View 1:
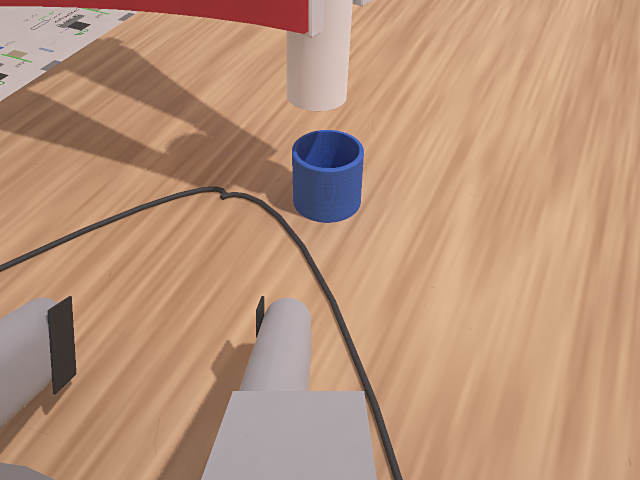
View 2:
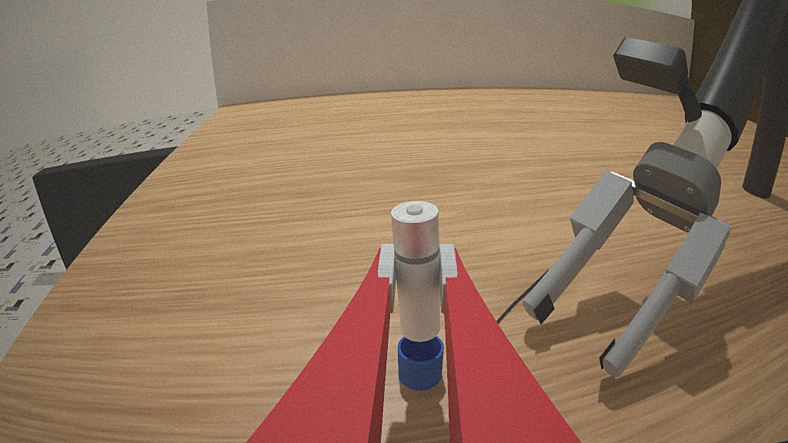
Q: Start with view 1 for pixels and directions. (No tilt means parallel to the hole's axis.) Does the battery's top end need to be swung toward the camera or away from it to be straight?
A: The top end needs to be swung toward the camera.
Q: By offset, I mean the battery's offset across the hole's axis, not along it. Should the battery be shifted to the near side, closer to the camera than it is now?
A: Yes
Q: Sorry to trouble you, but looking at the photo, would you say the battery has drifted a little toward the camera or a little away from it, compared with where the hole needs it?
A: away
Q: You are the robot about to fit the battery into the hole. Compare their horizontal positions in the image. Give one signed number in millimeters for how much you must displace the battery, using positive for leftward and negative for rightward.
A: -4.3 mm
